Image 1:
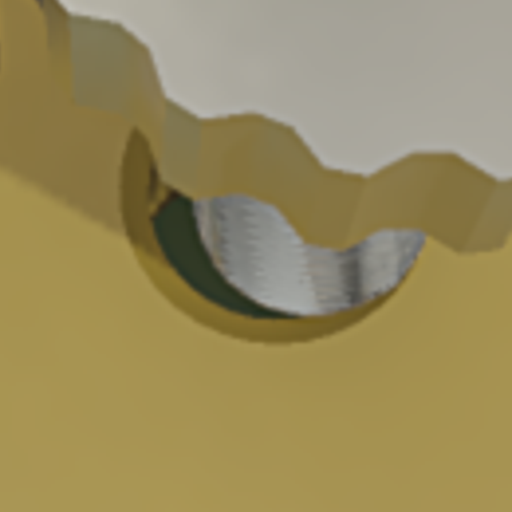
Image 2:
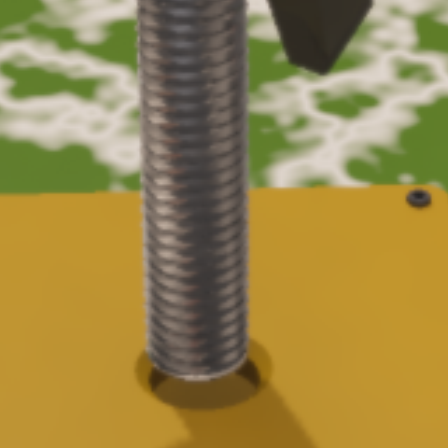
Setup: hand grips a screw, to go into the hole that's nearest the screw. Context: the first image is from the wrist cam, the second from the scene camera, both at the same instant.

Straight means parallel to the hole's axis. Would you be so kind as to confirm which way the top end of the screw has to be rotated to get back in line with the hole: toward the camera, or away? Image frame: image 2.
Away
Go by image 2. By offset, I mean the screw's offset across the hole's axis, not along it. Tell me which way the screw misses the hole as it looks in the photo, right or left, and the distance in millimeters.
Left, 0.9 millimeters
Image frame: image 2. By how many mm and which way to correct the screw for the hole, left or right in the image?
0.9 mm right
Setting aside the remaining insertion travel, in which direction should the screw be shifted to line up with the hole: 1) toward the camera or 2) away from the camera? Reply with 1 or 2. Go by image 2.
1
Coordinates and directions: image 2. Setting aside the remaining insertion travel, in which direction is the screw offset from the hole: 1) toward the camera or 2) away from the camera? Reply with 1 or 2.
2
